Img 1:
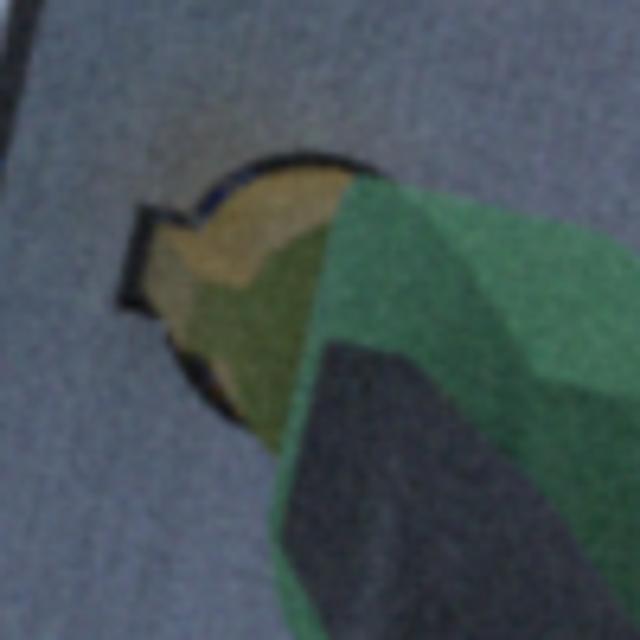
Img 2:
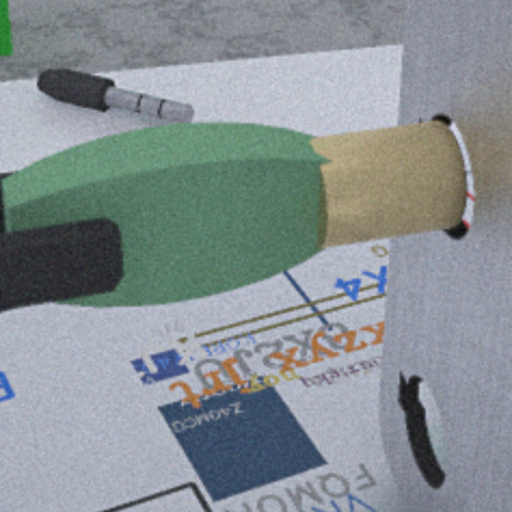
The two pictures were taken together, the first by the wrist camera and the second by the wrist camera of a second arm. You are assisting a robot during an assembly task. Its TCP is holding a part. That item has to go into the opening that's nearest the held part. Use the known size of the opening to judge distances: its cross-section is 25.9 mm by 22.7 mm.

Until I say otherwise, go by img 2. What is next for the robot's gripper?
It's lined up and straight, so slide it straight in.
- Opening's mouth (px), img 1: (308, 298)
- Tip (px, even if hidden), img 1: (309, 291)
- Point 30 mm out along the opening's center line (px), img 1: (382, 379)
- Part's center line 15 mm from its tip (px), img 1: (344, 326)
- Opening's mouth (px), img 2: (447, 176)
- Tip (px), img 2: (446, 173)
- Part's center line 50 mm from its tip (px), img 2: (178, 213)
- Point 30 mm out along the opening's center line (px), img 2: (290, 200)
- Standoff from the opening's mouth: 0.2 mm
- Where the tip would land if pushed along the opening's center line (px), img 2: (447, 173)
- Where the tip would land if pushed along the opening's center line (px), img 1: (309, 291)
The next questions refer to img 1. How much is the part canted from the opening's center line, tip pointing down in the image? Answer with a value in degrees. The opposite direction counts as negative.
0
